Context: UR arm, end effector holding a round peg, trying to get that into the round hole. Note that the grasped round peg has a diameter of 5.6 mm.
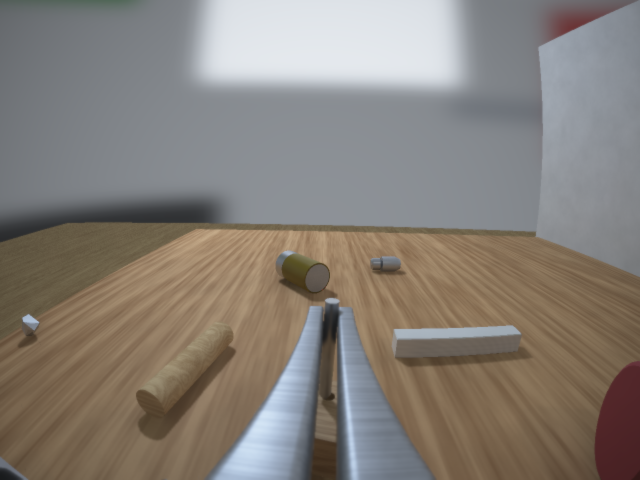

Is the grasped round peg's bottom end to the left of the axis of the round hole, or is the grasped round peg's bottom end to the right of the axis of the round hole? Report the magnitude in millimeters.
left, 1.9 mm
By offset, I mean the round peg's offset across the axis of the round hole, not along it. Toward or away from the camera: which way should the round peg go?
Away from the camera
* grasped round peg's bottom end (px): [324, 398]
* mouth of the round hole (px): [328, 396]
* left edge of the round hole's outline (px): [322, 395]
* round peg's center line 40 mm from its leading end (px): [330, 322]
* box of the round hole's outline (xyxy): [322, 392, 335, 400]
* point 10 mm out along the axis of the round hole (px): [329, 379]
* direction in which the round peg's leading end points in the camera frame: [-0.06, 0.98, 0.21]
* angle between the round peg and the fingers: 90°
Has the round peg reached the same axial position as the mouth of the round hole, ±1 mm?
yes
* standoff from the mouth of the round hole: 0.2 mm
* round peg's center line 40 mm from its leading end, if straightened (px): [327, 322]
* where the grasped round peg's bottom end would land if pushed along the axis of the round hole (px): [324, 398]
